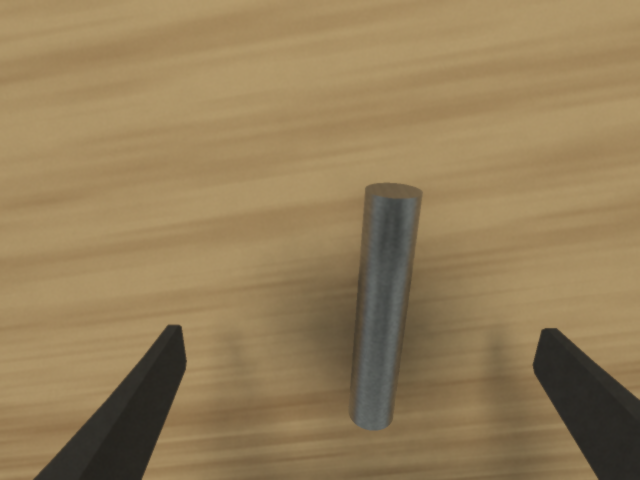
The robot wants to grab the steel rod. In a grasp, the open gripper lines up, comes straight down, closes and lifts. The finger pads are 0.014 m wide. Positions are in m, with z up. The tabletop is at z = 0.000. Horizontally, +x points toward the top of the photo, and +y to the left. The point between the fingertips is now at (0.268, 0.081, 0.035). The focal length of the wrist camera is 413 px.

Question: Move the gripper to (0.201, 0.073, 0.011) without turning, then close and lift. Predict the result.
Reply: The fingers miss it, and close on air.

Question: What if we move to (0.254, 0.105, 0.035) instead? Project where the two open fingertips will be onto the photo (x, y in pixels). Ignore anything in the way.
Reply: (103, 387) and (437, 390)
